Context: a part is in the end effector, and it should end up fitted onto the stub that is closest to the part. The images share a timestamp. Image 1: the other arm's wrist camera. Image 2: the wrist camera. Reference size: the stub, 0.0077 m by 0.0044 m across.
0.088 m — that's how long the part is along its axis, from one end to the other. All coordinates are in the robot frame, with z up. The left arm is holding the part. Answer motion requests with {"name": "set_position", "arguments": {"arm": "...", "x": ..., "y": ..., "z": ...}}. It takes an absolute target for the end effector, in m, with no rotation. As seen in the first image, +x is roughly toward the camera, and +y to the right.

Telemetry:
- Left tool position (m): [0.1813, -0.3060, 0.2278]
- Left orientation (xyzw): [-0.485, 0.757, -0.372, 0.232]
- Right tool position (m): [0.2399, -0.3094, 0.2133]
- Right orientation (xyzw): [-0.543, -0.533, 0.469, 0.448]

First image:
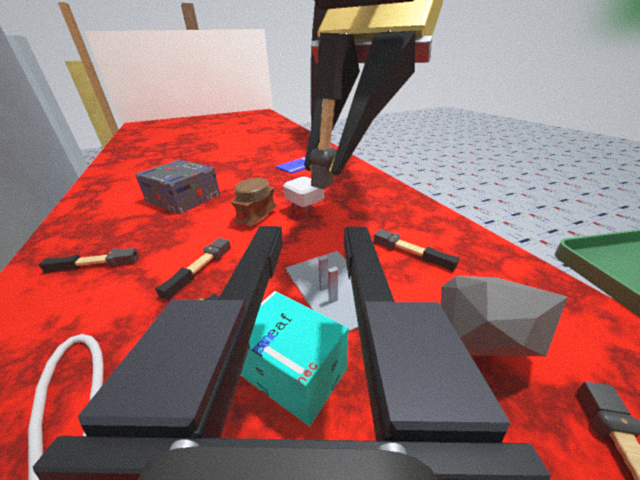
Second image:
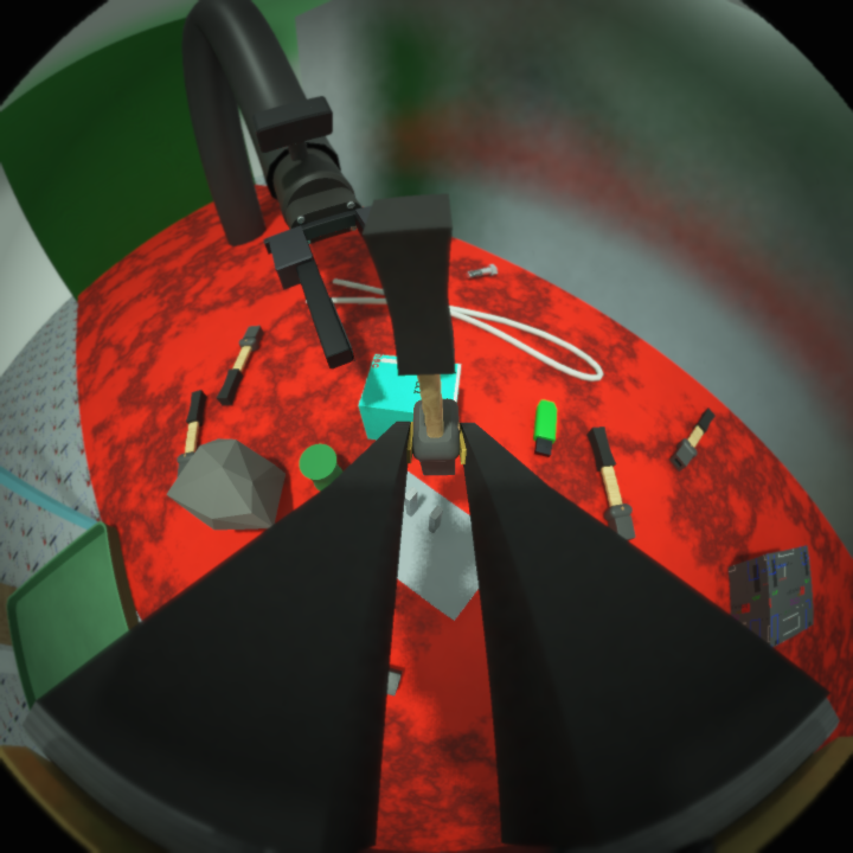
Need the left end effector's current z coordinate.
0.2278
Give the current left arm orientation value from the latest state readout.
[-0.485, 0.757, -0.372, 0.232]
